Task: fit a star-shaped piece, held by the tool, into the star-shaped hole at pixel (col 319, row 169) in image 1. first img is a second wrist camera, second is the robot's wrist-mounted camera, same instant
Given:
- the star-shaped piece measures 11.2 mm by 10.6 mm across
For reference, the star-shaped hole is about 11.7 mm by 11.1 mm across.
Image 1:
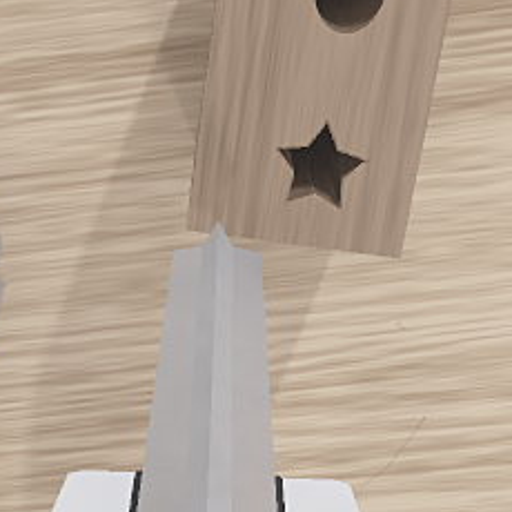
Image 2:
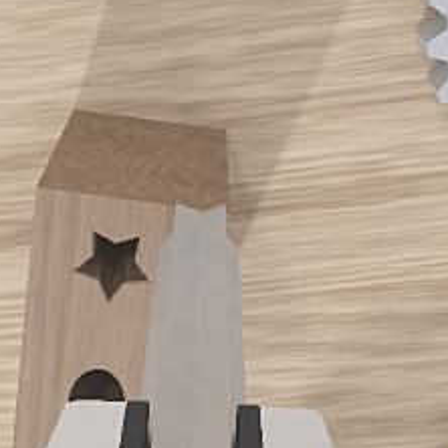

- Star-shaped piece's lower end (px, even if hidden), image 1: (216, 264)
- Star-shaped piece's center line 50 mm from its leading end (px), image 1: (211, 406)
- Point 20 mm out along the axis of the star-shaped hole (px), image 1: (328, 205)
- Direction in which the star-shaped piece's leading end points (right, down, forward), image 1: [0.06, -0.41, 0.91]
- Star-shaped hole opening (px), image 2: (113, 264)
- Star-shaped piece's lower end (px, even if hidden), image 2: (199, 234)
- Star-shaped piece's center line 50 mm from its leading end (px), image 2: (194, 368)
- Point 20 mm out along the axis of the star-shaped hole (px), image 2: (103, 308)
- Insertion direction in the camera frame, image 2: [0.06, -0.41, 0.91]
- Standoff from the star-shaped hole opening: 14 mm
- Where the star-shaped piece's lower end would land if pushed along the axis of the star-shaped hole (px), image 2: (200, 207)
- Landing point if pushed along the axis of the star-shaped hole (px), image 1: (217, 236)
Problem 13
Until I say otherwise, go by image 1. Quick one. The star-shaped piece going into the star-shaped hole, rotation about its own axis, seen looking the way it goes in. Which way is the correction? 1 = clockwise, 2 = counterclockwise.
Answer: 1
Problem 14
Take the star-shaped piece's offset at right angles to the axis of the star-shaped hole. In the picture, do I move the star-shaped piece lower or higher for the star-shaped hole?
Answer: Move it higher in the picture.
